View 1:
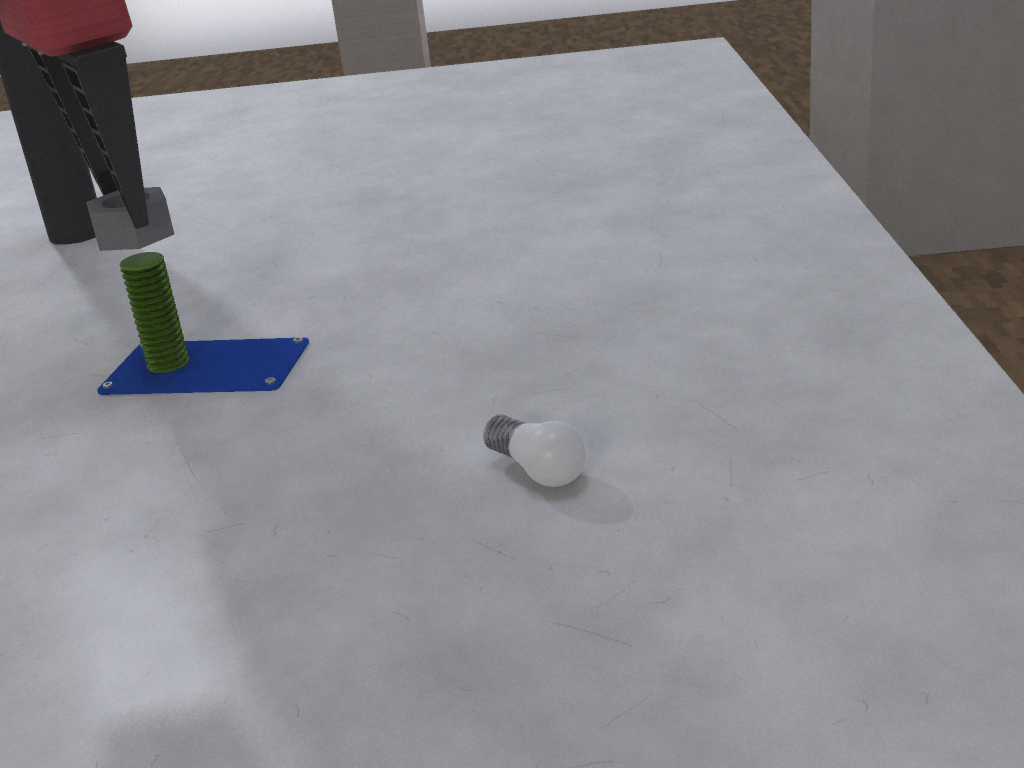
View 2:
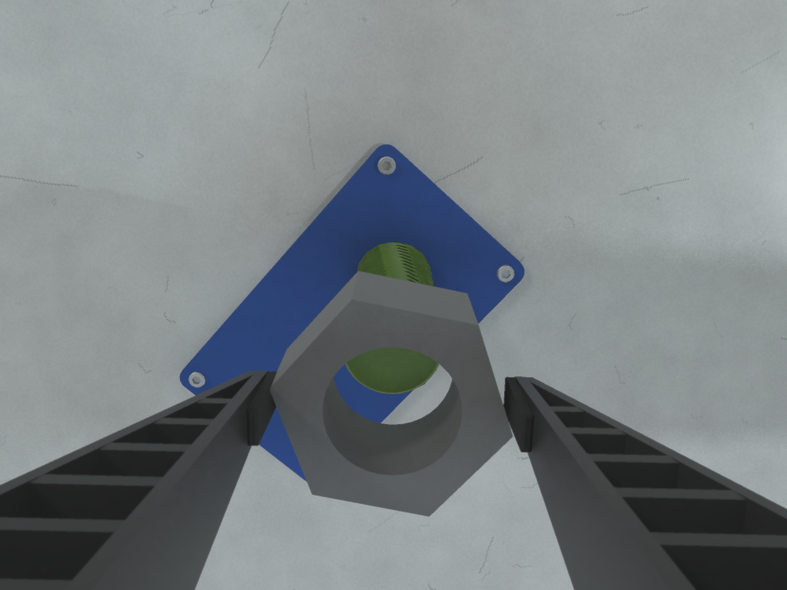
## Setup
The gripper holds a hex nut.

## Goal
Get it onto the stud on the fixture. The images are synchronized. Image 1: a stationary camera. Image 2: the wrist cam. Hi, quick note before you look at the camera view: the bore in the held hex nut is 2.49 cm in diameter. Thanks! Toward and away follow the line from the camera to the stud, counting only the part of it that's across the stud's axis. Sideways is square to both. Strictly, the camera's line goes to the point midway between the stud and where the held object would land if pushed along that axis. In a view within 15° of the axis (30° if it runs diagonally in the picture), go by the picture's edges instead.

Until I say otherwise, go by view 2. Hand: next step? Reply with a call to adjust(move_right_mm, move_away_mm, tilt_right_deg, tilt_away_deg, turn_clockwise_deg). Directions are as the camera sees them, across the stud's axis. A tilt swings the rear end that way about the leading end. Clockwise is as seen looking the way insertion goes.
adjust(-0.3, 0.0, 0, 0, 0)
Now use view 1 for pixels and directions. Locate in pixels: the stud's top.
[141, 259]
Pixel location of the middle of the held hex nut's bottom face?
[135, 236]
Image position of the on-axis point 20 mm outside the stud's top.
[132, 223]
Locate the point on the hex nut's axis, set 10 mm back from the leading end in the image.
[130, 218]
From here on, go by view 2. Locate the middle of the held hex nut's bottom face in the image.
[393, 369]
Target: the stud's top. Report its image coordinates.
[392, 348]
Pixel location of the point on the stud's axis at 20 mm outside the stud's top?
[391, 383]
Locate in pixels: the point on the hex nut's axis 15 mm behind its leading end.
[392, 400]
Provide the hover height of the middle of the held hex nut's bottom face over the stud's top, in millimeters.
13
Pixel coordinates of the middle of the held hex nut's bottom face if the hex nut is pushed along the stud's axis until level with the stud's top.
[393, 347]
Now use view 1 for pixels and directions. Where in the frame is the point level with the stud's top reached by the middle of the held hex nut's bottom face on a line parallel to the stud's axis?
[141, 259]
